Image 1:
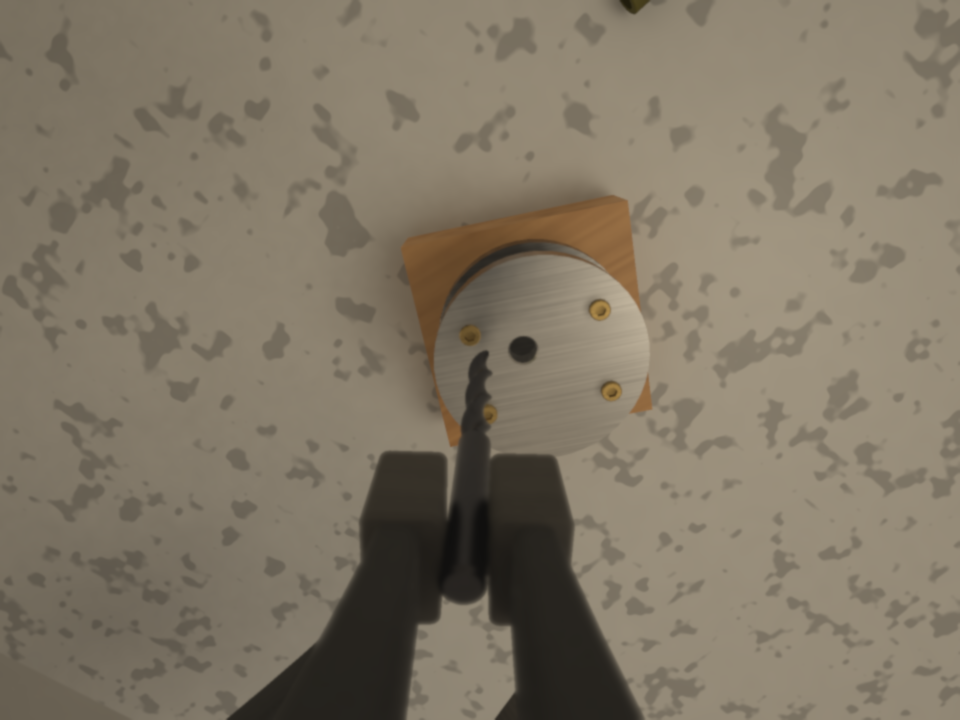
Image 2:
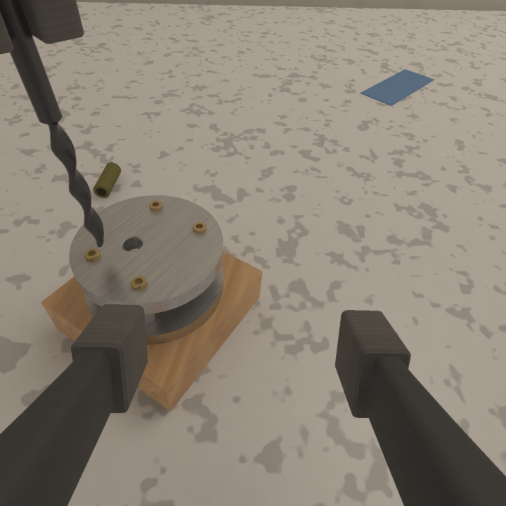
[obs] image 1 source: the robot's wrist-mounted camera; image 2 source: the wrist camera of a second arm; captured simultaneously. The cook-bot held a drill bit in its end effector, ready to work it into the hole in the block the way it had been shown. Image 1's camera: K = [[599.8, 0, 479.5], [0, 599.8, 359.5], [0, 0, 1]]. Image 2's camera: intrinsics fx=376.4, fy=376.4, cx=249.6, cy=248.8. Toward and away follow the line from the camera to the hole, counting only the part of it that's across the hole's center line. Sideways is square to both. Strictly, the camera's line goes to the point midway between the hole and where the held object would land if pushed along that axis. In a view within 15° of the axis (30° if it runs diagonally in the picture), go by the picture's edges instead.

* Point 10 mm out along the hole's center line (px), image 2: (127, 223)
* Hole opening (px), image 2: (132, 243)
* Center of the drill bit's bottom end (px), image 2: (100, 241)

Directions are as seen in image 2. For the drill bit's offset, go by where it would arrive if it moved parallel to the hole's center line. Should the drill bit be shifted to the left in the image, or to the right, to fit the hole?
It should be shifted to the right.

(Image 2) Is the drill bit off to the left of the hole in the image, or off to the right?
It's off to the left.
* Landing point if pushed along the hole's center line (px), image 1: (481, 348)
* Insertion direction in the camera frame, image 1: [0.00, -0.34, 0.94]
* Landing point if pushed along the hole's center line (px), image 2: (105, 257)
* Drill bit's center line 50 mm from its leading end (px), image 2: (40, 93)
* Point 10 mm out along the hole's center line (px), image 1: (526, 364)

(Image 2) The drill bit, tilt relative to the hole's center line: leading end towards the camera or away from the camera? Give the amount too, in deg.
0°

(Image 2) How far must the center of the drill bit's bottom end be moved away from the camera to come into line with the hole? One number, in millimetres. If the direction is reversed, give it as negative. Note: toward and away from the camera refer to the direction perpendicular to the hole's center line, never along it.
+3.4

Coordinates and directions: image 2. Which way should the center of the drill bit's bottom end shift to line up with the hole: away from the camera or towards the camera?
Away
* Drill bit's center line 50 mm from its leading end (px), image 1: (473, 462)
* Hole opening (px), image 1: (523, 350)
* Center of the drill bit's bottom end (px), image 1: (481, 359)

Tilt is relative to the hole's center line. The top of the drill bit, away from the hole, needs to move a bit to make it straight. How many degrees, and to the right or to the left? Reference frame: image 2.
2° to the right

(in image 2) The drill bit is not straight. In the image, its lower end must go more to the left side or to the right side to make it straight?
left
